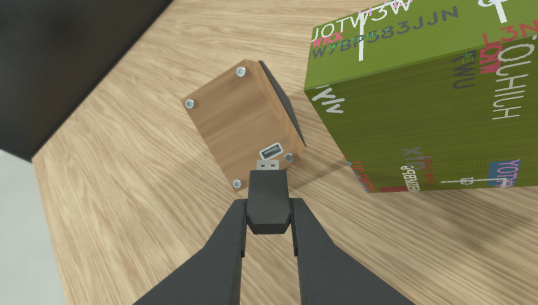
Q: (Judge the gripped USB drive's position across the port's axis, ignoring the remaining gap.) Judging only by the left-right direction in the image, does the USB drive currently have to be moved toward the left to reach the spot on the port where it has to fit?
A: Yes
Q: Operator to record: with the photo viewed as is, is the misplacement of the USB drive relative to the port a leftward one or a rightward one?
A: Rightward
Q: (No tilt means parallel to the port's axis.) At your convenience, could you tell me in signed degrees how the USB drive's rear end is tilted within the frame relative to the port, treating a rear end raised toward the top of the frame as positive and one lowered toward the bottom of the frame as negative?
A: -16°
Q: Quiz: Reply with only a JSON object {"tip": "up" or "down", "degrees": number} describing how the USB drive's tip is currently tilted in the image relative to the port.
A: {"tip": "up", "degrees": 16}
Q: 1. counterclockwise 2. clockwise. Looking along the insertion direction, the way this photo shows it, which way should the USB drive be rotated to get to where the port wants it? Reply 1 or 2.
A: 1
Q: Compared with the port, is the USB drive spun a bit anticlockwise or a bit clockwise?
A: clockwise
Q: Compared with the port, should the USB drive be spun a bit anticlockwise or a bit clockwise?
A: anticlockwise
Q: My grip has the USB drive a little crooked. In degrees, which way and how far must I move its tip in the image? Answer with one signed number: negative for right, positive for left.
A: -11°
